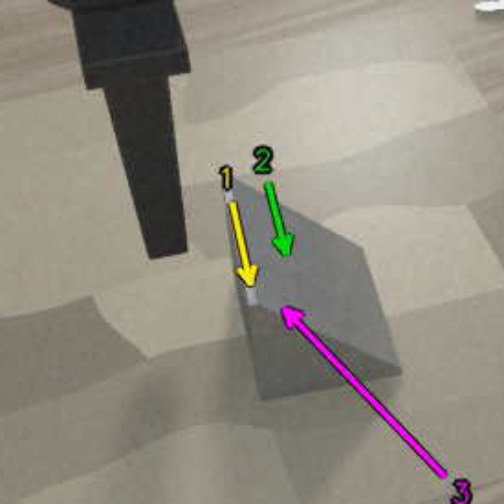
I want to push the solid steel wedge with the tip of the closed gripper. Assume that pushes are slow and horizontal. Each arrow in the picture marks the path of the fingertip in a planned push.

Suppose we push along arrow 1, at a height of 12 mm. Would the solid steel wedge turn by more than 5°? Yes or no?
Yes
